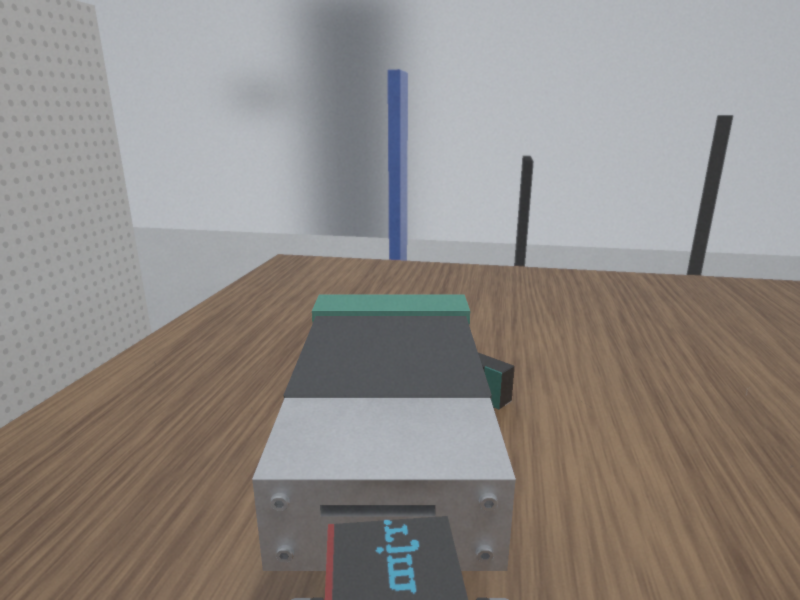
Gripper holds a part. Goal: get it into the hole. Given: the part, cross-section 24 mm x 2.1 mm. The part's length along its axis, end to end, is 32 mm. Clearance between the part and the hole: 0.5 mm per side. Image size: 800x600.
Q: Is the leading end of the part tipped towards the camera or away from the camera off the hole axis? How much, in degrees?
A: 0°
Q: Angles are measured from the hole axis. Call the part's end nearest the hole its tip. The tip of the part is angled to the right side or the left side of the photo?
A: It is angled to the left side.
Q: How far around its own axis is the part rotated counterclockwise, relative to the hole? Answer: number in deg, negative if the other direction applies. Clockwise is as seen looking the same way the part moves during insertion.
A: 0
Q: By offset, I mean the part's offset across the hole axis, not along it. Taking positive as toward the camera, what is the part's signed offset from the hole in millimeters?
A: +3.4 mm
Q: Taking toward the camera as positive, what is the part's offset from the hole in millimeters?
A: 3.4 mm
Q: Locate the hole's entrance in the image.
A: (377, 510)
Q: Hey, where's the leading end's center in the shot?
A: (388, 523)
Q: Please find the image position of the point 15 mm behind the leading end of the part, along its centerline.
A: (394, 587)
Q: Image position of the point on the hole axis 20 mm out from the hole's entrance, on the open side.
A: (373, 589)
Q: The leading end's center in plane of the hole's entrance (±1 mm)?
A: no
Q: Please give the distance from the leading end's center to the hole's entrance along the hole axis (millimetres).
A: 7.3 mm
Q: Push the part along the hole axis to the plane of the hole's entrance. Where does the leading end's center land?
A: (389, 498)
